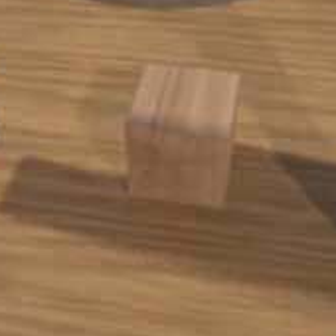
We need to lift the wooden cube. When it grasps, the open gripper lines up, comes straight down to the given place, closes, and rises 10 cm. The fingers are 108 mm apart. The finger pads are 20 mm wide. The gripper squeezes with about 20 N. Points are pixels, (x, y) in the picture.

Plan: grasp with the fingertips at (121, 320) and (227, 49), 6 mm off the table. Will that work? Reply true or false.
true
